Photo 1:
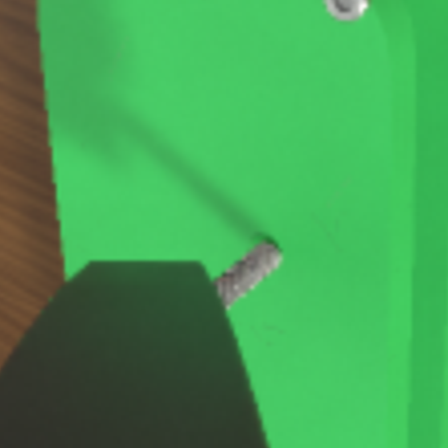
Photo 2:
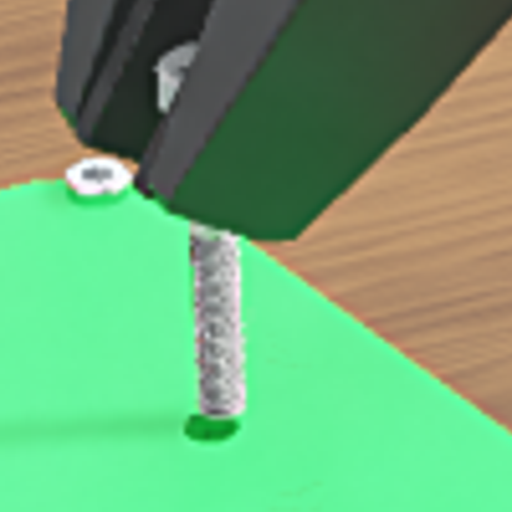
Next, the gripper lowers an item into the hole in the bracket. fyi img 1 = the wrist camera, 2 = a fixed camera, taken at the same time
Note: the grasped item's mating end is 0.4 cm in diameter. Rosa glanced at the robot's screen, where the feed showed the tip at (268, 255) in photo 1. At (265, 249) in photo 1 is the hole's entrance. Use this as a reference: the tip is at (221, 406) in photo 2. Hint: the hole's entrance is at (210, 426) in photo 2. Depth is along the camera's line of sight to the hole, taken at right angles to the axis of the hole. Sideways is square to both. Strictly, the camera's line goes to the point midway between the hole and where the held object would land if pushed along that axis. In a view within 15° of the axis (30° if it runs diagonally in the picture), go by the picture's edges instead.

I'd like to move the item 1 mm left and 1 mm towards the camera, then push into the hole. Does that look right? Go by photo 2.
Yes. It's already straight, so go ahead.
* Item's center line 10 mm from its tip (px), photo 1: (227, 288)
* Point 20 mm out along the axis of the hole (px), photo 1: (181, 318)
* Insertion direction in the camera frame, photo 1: [0.54, -0.34, 0.77]
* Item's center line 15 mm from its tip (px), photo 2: (214, 245)
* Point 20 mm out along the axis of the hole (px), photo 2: (200, 212)
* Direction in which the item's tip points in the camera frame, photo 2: [0.04, 0.77, 0.63]
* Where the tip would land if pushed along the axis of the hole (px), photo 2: (222, 421)
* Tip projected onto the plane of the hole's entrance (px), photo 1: (273, 250)
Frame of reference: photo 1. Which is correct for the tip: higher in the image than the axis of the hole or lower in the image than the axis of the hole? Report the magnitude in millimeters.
Lower, 1 mm
